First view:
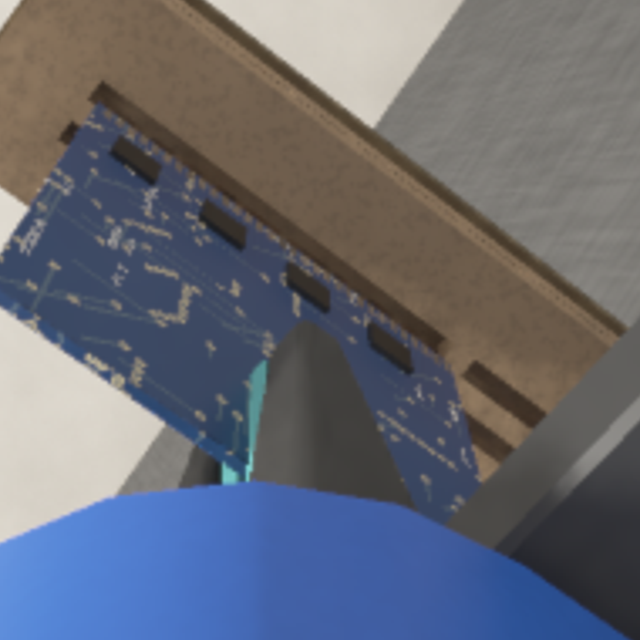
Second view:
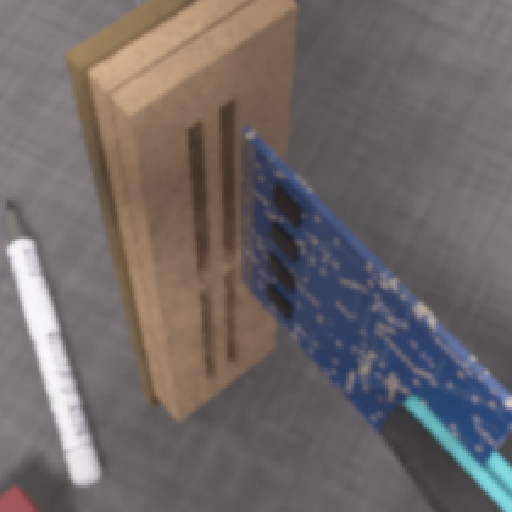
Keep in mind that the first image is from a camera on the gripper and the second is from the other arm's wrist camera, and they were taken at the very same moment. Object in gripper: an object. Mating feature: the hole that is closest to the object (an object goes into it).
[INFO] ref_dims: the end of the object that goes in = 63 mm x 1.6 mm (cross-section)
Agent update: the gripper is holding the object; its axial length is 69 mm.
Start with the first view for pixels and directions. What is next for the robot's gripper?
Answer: It's lined up and straight, so push it straight in.
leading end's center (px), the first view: [276, 240]
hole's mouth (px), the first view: [276, 225]
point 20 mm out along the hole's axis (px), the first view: [274, 272]
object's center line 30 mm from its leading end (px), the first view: [272, 321]
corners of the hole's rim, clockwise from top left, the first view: [101, 79], [455, 344], [440, 362], [87, 99]
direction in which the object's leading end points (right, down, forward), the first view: [0.02, -0.31, 0.95]
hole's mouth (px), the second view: [228, 193]
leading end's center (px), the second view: [244, 213]
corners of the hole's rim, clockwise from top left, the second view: [219, 107], [234, 97], [236, 259], [224, 268]
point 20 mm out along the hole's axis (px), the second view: [291, 260]
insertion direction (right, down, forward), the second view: [-0.64, -0.70, 0.32]
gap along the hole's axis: 5 mm
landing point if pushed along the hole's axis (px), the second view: [227, 195]
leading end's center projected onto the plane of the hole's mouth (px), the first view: [276, 228]
